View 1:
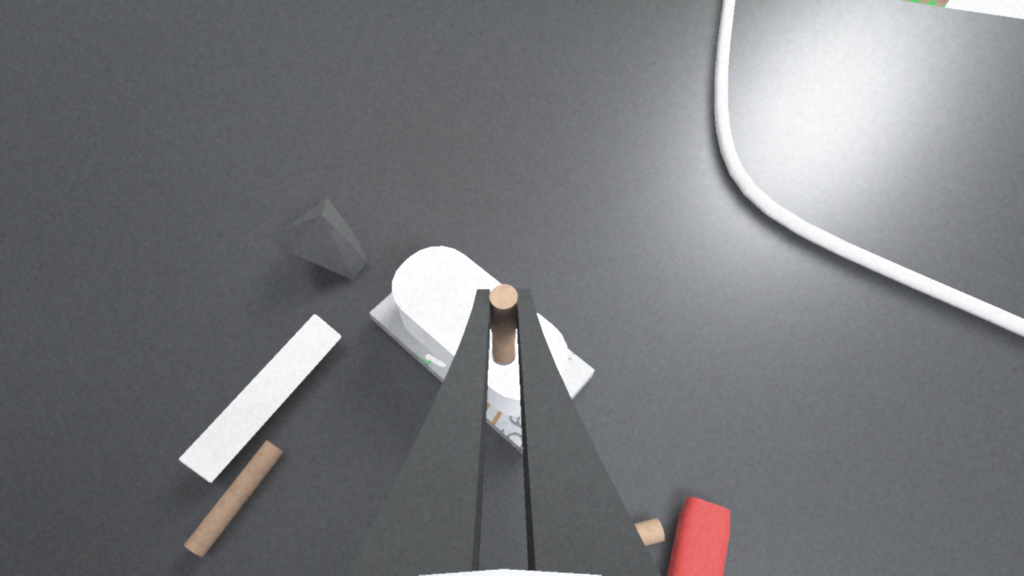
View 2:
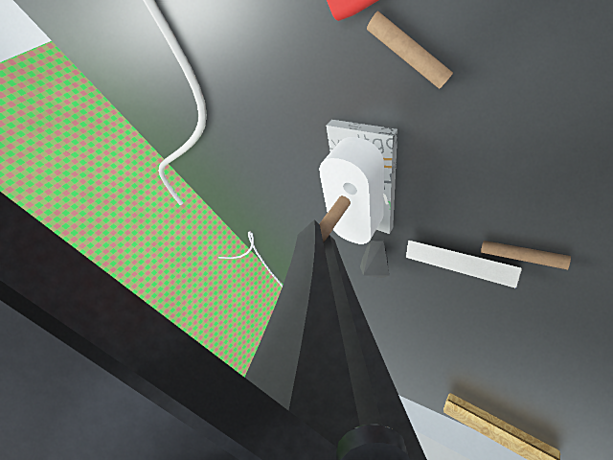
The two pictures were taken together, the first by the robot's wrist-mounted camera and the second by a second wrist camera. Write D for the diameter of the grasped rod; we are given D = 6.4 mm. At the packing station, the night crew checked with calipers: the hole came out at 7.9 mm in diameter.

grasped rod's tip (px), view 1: (503, 353)
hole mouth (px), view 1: (503, 353)
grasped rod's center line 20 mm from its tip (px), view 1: (503, 323)
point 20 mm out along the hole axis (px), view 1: (503, 326)
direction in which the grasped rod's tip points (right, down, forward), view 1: [-0.01, 0.47, 0.88]
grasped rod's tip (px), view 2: (344, 200)
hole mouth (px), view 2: (350, 188)
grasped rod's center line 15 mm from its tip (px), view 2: (328, 222)
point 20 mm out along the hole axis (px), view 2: (330, 215)
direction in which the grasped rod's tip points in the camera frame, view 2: [0.53, -0.70, 0.47]
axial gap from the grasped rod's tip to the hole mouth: 11.1 mm
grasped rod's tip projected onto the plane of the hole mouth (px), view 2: (355, 185)
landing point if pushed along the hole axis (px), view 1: (503, 367)
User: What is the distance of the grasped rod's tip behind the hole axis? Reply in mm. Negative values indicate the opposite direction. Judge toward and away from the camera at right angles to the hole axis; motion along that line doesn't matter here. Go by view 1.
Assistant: -4.2
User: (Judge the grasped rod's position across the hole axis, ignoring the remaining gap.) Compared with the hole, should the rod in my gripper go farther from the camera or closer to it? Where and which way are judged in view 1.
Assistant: It should go farther from the camera.
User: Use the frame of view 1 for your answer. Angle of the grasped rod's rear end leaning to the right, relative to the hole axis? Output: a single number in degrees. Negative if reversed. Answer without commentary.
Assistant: 0
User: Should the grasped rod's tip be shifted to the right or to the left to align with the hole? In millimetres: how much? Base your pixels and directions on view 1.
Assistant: 0.0 mm
